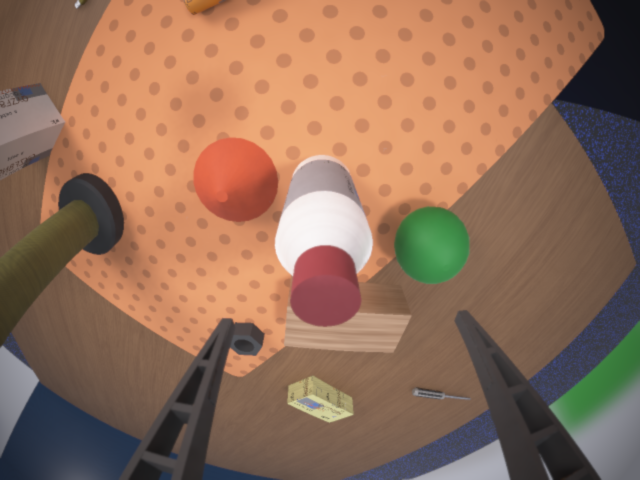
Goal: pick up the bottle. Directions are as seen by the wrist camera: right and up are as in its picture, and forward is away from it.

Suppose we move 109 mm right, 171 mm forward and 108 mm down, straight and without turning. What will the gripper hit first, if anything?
Nothing

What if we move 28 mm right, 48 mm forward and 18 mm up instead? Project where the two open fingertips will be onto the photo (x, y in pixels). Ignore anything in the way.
(310, 266) and (461, 261)

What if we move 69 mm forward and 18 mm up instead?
(266, 263) and (407, 260)

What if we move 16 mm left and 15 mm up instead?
(195, 284) and (422, 281)

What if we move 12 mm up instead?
(232, 294) and (457, 287)
